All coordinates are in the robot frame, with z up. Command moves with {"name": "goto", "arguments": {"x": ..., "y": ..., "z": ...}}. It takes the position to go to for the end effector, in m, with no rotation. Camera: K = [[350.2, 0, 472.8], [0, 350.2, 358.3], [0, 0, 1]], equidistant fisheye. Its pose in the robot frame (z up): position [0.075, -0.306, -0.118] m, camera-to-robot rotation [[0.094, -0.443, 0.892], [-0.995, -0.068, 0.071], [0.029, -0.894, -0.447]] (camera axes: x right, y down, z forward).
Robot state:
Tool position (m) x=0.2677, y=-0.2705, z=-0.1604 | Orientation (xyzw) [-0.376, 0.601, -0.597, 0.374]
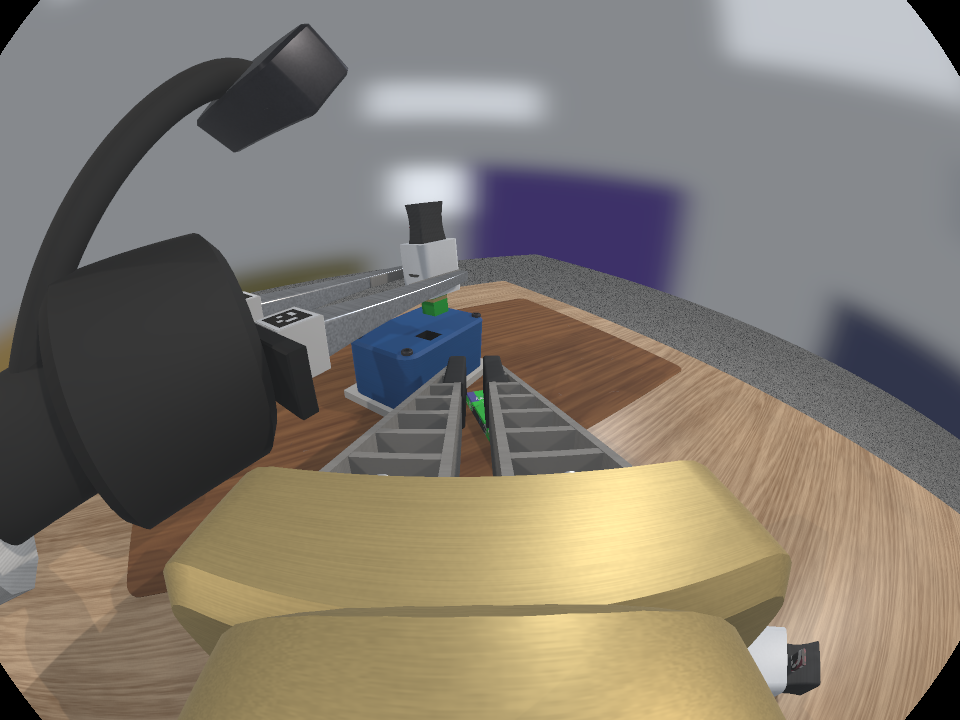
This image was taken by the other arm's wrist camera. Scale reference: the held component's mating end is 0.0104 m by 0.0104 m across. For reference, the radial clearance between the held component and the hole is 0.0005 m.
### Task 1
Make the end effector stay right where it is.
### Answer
{"name": "goto", "arguments": {"x": 0.2677, "y": -0.2705, "z": -0.1604}}
